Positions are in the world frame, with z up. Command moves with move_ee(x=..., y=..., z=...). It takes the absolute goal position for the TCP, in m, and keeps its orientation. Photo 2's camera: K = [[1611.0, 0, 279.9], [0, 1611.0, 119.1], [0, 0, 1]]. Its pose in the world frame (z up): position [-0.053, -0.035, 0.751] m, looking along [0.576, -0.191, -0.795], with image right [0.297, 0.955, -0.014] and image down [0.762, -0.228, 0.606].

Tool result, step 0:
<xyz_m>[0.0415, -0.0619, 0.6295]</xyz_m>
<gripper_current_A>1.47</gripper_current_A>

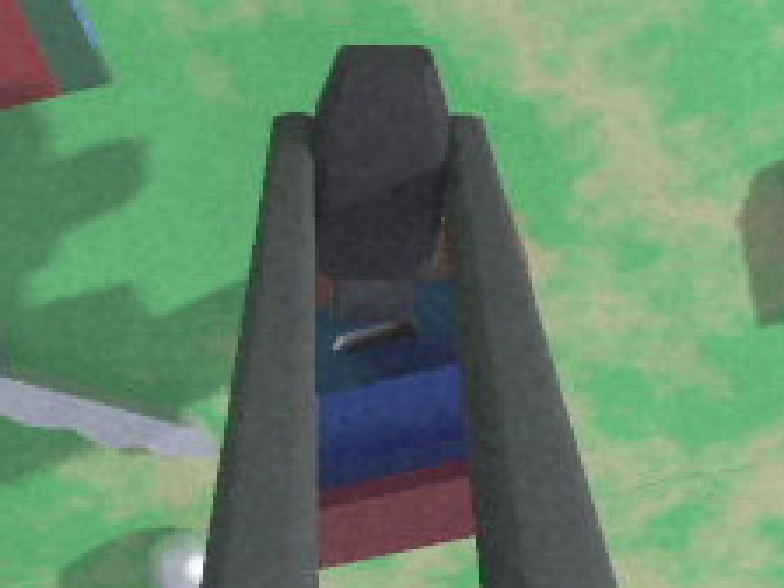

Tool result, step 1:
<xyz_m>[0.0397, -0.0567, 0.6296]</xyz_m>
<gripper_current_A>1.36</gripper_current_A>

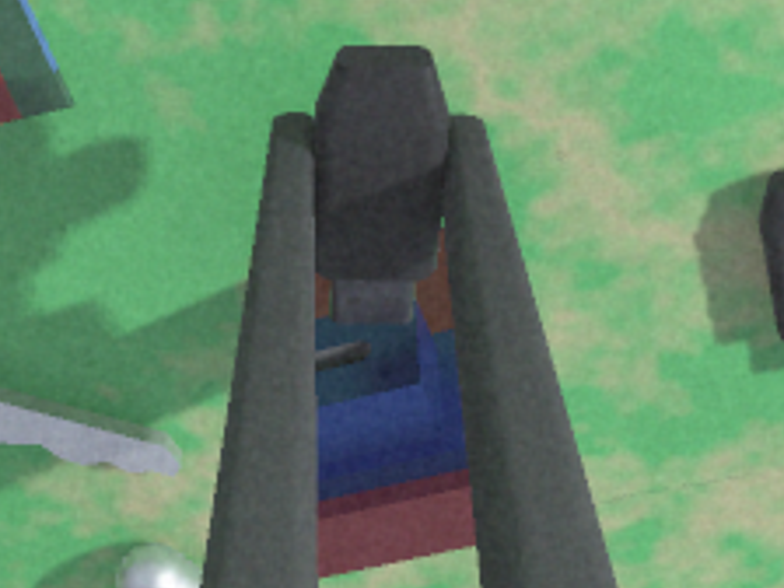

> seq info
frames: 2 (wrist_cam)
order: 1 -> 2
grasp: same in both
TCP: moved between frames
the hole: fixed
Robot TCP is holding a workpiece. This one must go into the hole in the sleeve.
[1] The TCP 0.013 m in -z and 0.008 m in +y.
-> move_ee(x=0.0397, y=-0.0487, z=0.6166)

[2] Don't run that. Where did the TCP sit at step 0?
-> [0.0415, -0.0619, 0.6295]

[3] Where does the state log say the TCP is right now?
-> [0.0397, -0.0567, 0.6296]
